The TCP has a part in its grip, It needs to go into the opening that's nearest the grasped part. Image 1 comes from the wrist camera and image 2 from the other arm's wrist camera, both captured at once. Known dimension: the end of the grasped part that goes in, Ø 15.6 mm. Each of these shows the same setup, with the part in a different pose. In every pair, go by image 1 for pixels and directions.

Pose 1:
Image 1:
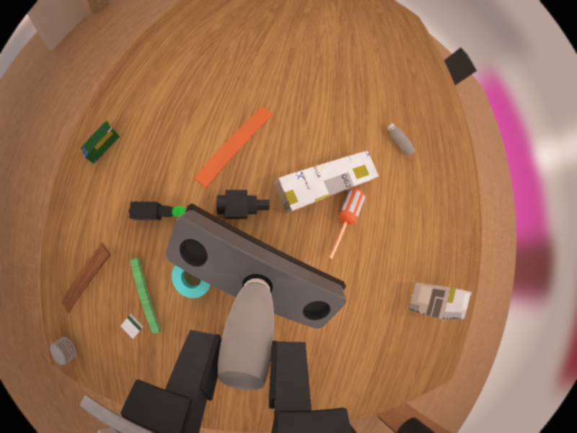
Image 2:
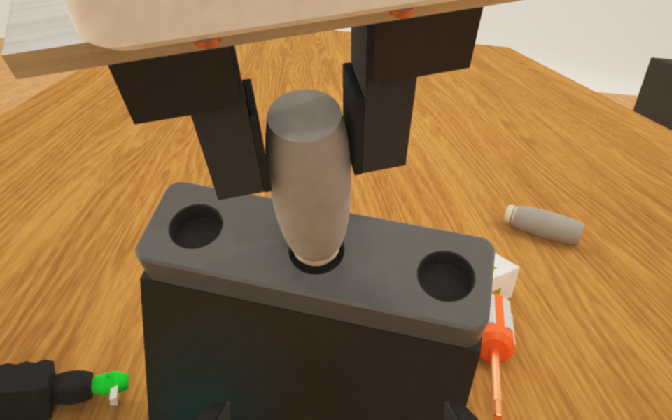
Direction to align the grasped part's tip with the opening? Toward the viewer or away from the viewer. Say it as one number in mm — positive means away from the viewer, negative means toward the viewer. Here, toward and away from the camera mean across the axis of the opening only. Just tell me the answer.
0

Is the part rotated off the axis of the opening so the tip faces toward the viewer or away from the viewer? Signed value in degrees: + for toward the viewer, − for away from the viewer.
0.0
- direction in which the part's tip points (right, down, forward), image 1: [-0.01, -0.32, 0.95]
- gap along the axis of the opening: 1 mm

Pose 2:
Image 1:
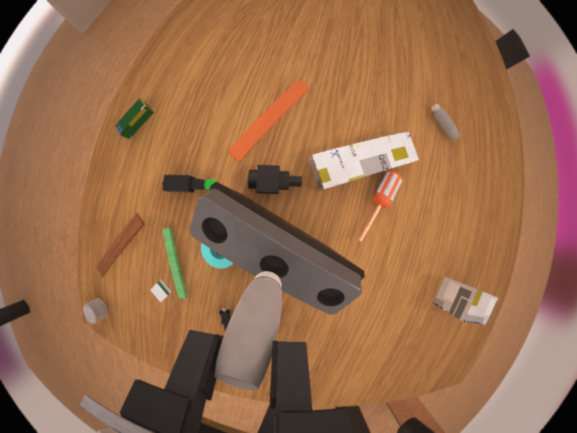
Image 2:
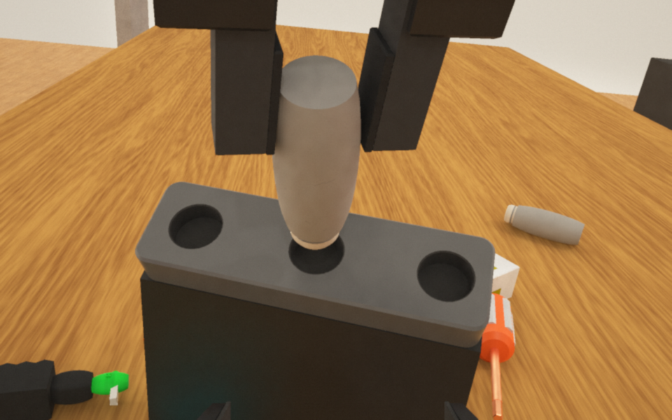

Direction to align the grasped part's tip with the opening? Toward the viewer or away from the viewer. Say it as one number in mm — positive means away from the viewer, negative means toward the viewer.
0
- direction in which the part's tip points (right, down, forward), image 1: [0.15, -0.46, 0.87]
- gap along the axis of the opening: 11 mm
